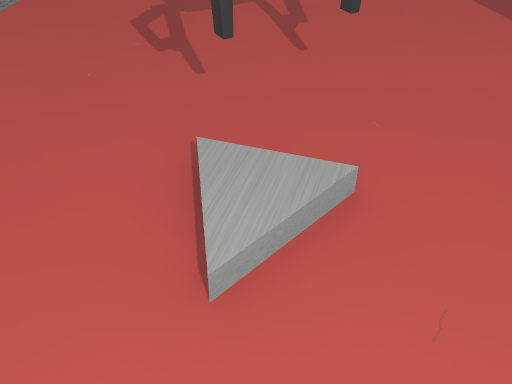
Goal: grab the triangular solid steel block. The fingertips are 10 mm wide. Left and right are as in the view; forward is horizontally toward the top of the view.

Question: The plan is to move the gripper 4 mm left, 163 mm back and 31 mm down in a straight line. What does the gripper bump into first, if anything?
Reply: Nothing
